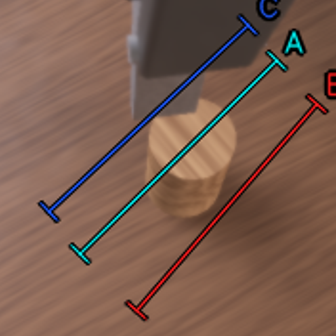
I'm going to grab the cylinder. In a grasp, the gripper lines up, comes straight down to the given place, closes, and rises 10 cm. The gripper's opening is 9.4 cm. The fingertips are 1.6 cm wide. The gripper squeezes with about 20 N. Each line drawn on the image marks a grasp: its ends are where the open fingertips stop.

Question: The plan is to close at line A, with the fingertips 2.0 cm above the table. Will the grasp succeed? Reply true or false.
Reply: true
